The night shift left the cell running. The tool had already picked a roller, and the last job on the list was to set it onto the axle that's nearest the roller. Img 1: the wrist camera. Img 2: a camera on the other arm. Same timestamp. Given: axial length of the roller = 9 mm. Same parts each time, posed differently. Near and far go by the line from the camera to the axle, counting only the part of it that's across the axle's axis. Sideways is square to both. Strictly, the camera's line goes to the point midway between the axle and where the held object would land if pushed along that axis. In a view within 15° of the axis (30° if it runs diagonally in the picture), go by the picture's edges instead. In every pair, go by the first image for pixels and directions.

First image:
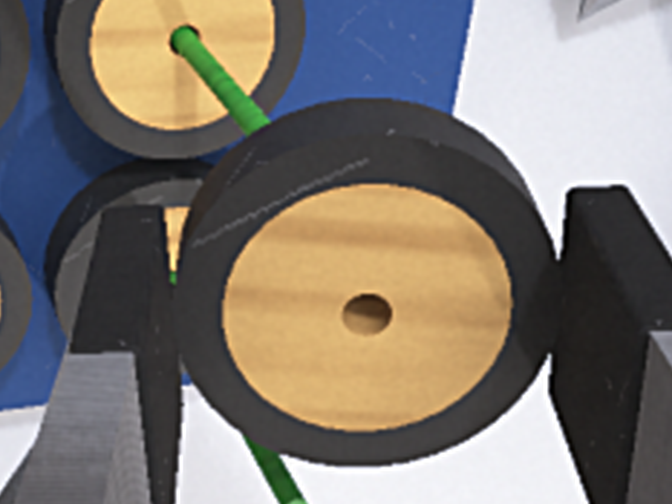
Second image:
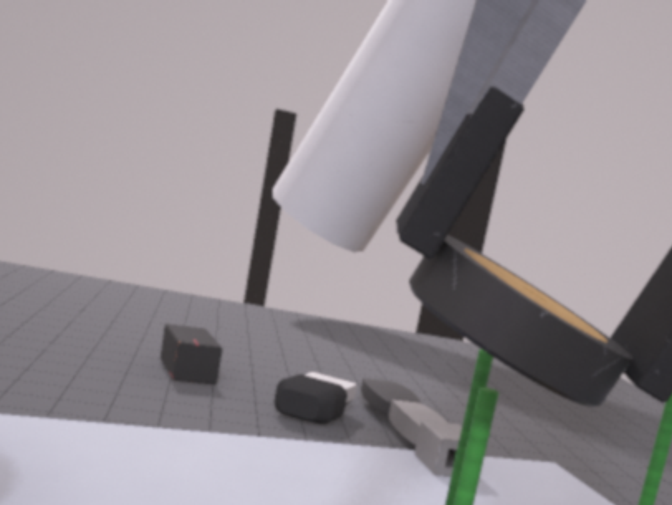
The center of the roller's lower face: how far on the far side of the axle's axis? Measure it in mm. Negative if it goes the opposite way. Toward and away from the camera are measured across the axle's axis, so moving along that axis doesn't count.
0
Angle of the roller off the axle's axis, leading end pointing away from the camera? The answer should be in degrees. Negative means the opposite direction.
14
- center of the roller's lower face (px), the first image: [359, 265]
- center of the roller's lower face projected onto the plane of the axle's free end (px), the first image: [330, 230]
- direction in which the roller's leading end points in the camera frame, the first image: [0.00, -0.51, 0.86]

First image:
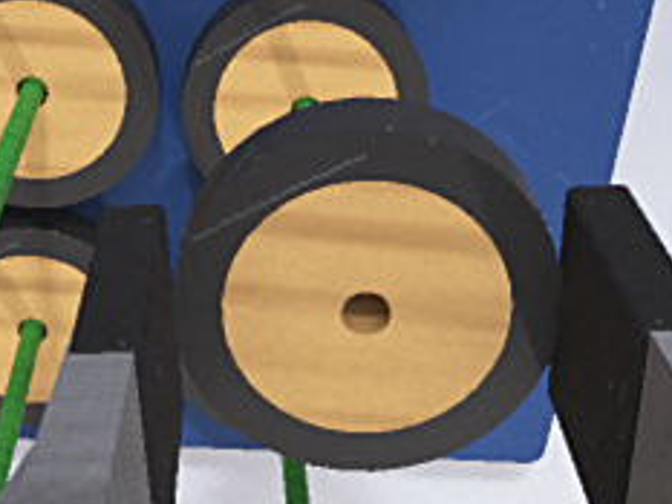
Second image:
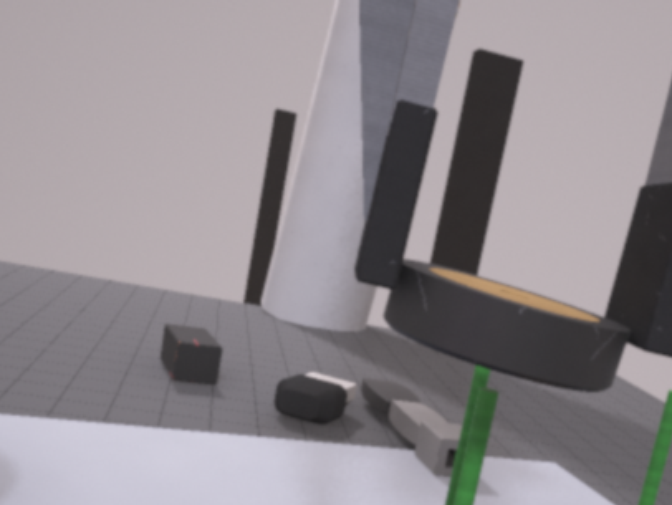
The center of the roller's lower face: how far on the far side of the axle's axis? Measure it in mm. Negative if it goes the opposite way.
-5
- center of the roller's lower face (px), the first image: [362, 267]
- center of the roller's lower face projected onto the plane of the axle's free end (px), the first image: [355, 238]
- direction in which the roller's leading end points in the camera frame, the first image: [0.04, -0.48, 0.88]

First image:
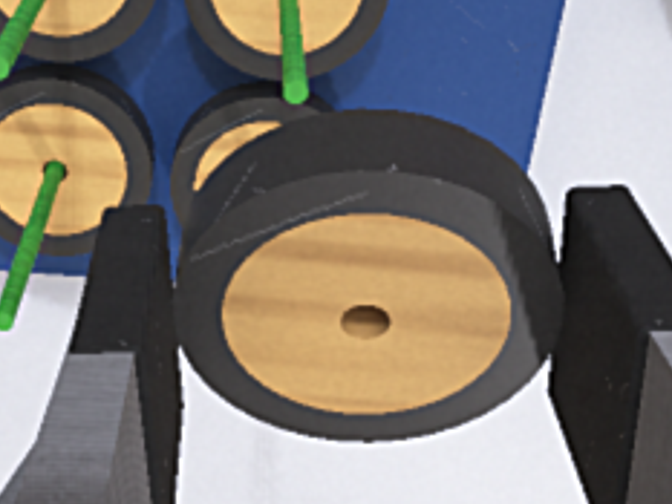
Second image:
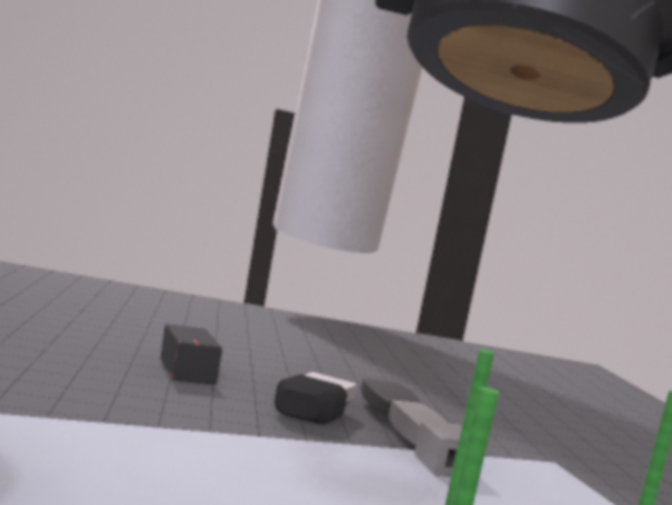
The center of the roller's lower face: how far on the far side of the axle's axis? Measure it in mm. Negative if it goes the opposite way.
-1
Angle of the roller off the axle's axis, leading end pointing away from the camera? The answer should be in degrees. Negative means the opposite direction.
-14
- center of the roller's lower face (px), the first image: [364, 253]
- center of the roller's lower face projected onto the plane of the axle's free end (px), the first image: [336, 82]
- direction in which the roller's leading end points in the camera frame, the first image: [0.05, -0.71, 0.71]

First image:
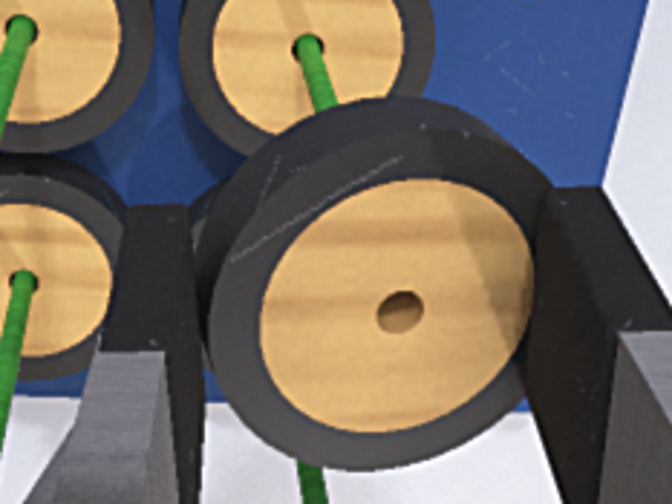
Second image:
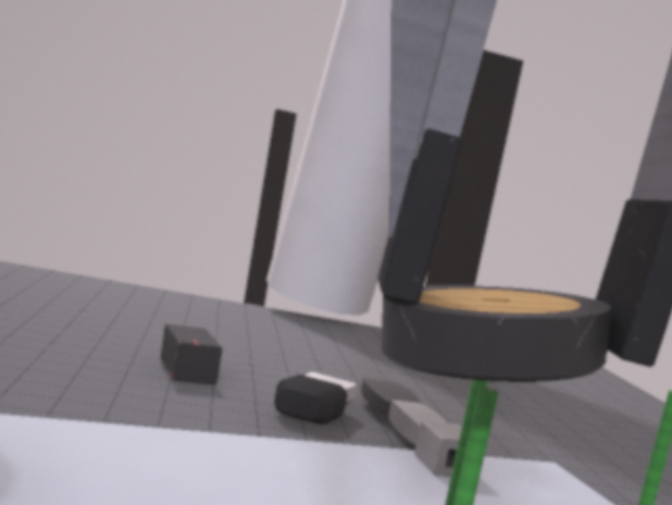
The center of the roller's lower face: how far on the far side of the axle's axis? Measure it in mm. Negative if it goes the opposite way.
3
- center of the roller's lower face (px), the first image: [368, 267]
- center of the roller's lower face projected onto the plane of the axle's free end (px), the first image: [362, 245]
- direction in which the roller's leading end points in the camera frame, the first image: [-0.23, -0.47, 0.85]
